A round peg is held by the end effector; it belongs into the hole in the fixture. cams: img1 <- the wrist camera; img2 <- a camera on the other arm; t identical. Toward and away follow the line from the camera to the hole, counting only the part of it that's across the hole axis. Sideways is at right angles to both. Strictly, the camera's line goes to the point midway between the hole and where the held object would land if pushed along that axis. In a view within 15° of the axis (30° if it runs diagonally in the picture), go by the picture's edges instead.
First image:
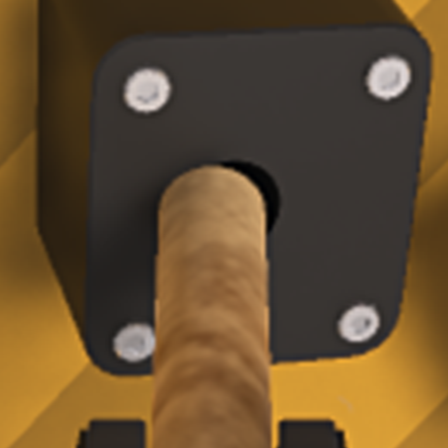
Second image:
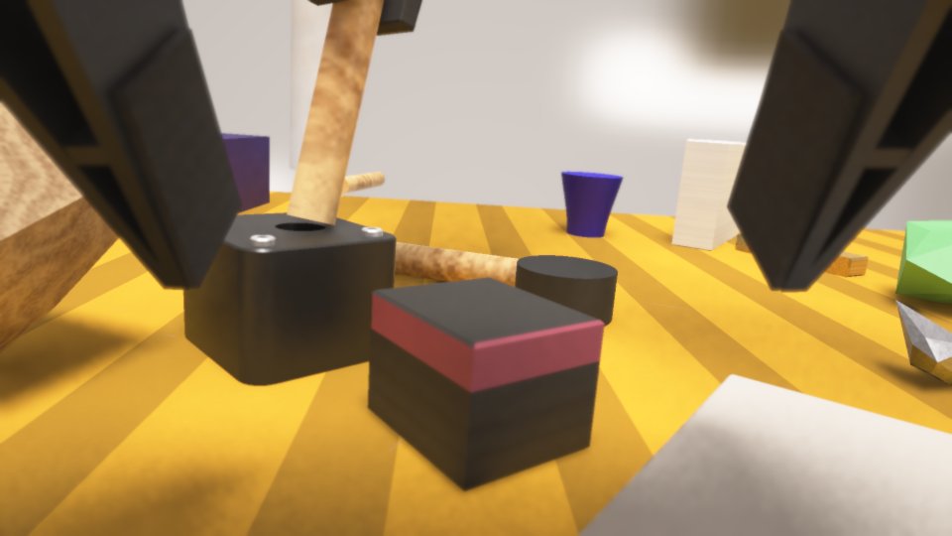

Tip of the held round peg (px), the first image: (211, 213)
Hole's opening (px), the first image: (229, 209)
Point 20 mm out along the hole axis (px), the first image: (281, 304)
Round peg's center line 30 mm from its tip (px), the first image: (211, 377)
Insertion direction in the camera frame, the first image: [-0.26, -0.59, 0.77]
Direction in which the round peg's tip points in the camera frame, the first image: [-0.01, -0.63, 0.78]
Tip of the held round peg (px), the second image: (310, 219)
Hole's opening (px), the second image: (300, 226)
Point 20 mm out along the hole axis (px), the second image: (301, 139)
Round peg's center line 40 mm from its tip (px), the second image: (347, 52)
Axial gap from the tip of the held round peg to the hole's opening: 2 mm
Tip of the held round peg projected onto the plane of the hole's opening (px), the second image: (310, 226)
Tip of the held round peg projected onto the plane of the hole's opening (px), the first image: (208, 206)

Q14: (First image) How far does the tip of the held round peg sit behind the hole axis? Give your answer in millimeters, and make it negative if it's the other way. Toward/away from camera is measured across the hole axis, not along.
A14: -2

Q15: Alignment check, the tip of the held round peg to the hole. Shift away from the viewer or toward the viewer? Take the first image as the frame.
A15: Away

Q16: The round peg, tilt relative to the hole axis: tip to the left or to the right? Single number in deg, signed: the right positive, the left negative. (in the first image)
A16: 14.2

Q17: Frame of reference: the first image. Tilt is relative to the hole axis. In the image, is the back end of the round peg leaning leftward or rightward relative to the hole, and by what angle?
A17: Leftward, 14.2°

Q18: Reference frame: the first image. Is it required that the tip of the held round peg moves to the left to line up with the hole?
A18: No

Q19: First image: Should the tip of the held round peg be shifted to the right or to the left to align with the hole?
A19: Right

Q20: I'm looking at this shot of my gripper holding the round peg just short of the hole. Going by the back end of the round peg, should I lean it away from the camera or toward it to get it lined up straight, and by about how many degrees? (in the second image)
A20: Toward the camera, 9.5°

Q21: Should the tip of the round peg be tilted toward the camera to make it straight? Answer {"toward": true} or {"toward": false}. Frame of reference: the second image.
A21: {"toward": false}
